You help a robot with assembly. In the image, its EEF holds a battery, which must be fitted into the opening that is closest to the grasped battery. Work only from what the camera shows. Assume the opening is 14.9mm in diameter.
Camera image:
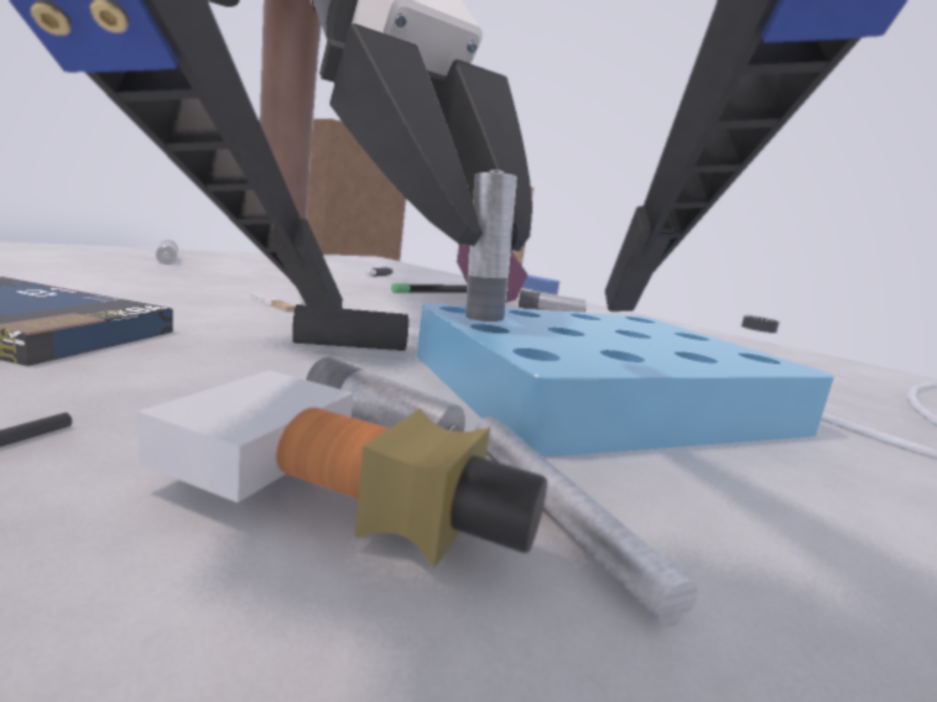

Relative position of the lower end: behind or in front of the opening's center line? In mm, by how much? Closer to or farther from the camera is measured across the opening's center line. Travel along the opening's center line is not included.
Hard to tell from this view: somewhere between 8.0 mm in front and 3.0 mm behind. A closer look or another angle would help.

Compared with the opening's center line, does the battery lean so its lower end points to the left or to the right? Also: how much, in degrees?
3° right
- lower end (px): (484, 318)
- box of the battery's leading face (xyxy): [465, 315, 504, 322]
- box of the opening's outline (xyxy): [470, 324, 509, 333]
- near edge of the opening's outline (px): (489, 332)
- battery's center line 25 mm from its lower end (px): (490, 248)
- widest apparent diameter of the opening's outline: 40 px
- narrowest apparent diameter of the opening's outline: 8 px
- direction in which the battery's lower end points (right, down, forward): [-0.07, 0.97, 0.21]
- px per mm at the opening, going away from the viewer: 0.5
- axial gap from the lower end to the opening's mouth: 3.8 mm
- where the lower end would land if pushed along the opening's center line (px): (483, 328)
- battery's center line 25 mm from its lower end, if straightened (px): (494, 249)
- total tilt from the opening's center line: 4°
